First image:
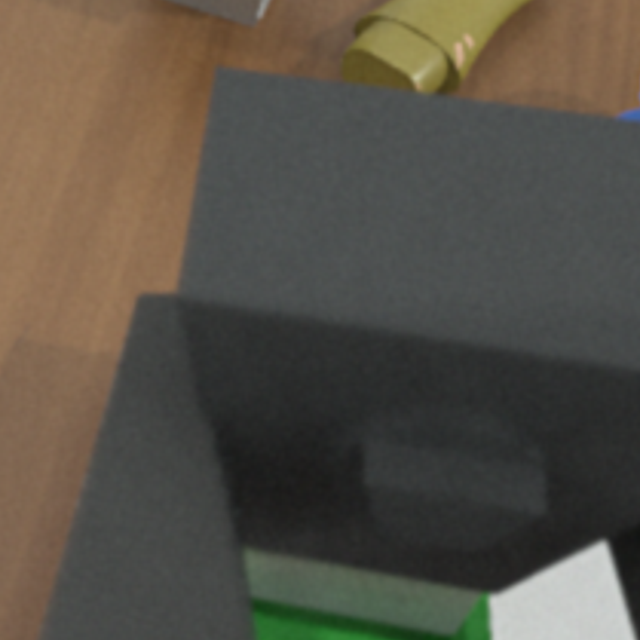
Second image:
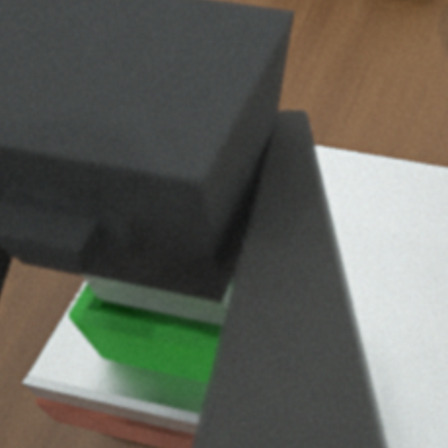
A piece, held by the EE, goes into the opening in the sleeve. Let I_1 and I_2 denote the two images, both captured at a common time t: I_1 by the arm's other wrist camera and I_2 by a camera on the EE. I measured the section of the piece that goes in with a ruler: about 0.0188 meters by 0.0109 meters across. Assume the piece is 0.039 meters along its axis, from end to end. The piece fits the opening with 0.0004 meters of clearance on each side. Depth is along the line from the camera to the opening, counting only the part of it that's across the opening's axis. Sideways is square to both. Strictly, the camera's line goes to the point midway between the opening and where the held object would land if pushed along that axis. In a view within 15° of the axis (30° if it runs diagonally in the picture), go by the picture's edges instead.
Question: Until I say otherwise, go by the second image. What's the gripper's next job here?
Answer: It's lined up and straight, so slide it straight in.
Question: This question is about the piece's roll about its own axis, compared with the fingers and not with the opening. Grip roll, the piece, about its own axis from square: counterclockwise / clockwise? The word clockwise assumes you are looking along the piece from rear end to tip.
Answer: Clockwise
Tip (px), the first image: (335, 558)
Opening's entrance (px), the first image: (334, 560)
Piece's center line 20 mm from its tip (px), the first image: (402, 412)
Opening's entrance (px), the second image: (185, 280)
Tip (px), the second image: (185, 279)
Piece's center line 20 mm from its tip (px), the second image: (139, 186)
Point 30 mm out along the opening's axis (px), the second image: (107, 126)
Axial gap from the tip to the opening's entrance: 0.2 mm
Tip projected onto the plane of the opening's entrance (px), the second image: (185, 280)
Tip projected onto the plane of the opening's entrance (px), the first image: (334, 560)
